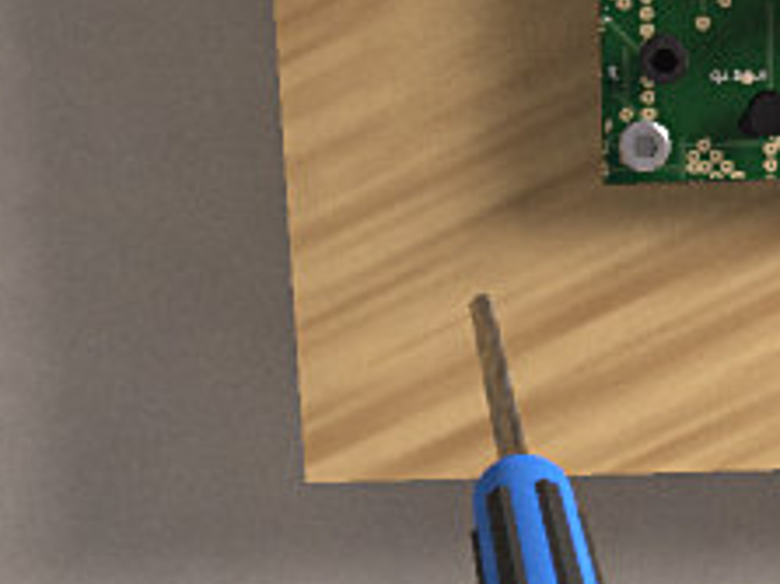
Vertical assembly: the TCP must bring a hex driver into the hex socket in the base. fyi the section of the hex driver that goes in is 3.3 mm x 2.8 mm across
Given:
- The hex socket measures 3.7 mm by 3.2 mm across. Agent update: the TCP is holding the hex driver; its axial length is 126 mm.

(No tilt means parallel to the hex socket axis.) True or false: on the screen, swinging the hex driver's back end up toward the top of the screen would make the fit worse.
False
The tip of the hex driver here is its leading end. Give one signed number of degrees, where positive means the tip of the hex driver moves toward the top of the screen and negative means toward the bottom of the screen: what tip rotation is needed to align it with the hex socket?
-4
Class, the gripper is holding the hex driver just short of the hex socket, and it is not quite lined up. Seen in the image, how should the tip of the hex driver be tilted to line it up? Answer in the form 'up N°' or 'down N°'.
down 4°
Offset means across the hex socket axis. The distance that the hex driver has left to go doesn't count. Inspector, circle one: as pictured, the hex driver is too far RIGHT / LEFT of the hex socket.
Left
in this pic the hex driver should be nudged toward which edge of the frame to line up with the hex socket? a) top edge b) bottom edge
a
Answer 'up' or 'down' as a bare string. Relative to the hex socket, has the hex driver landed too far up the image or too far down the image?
down
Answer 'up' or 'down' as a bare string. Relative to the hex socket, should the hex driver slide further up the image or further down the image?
up
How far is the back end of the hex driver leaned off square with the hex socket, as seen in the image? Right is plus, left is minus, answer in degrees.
6°
